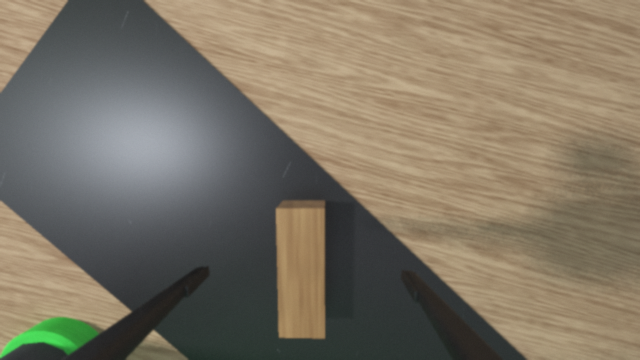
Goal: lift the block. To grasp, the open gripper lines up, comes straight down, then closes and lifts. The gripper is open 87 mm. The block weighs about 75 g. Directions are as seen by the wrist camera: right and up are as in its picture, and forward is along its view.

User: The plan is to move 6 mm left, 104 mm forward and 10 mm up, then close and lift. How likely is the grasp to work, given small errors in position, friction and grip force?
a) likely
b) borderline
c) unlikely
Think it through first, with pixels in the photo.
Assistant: Open fingertips: [255, 216] and [355, 218]
Their height above the table: 7 mm
Way in: clear.
The fingers overlap it by 25 mm from their tips.
Width at the pads: 36 mm
Once gripped, the pads press on it head-on.
Weight: about 75 g
Center of mass: [302, 266], 40 mm horizontally from the middle of where it's gripped
The pads can hold that.
Answer: a

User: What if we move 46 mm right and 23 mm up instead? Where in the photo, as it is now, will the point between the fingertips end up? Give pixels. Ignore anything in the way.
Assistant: [405, 221]

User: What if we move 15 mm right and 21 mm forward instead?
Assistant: [334, 258]
